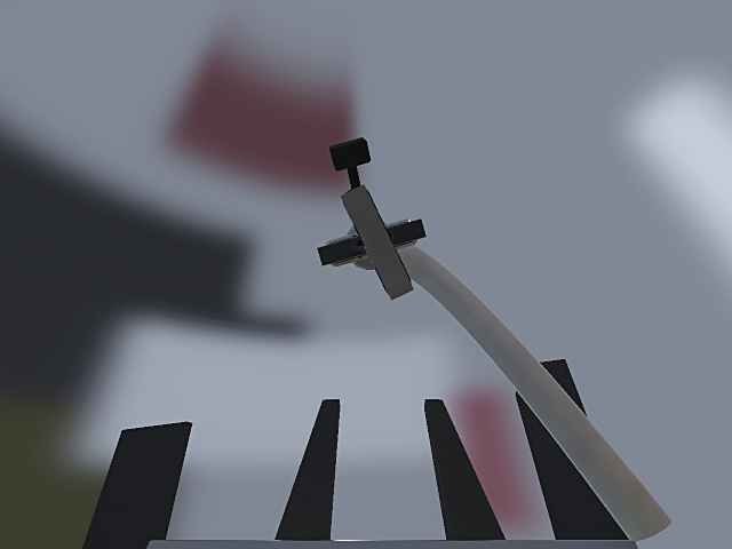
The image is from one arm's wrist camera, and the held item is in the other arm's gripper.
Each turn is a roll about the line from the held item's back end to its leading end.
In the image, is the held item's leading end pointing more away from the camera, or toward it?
toward

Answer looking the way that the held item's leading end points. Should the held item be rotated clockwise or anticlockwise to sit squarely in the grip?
anticlockwise

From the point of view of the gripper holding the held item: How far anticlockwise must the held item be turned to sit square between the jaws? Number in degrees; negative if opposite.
11

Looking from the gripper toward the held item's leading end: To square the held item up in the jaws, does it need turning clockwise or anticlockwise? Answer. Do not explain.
anticlockwise
